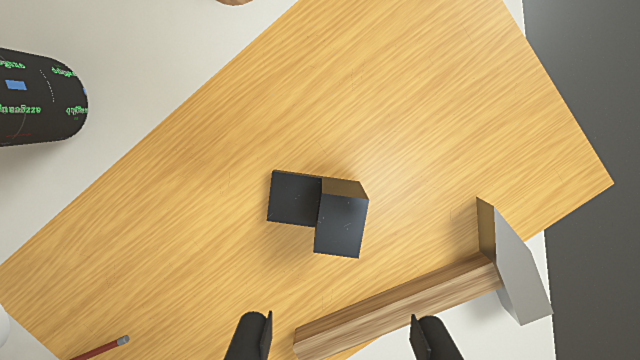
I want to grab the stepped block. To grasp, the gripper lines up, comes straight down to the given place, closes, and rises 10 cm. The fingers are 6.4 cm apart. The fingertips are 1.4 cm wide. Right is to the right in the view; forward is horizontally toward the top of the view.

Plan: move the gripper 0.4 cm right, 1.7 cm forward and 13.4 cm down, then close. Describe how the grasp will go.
It's held firmly, and lifts cleanly.

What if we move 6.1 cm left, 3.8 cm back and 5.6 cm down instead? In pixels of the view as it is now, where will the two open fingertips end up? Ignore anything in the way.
(198, 316) and (293, 318)
